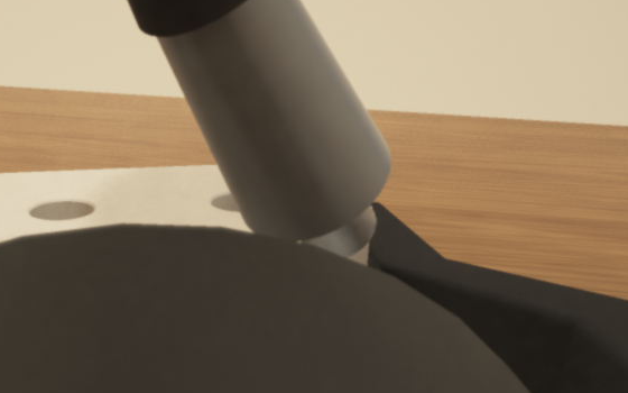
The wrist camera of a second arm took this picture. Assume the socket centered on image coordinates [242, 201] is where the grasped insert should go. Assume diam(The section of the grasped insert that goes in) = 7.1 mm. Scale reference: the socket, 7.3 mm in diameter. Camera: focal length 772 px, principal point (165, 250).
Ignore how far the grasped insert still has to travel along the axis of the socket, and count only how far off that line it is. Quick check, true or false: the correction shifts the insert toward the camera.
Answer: False
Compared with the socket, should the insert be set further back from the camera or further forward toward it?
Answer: Further back
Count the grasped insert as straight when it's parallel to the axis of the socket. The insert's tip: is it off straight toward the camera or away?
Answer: Away, by 27.7°.
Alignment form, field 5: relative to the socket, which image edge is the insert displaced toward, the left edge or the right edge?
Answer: Right edge
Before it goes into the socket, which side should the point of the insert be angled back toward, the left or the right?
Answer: It should be angled back toward the left.
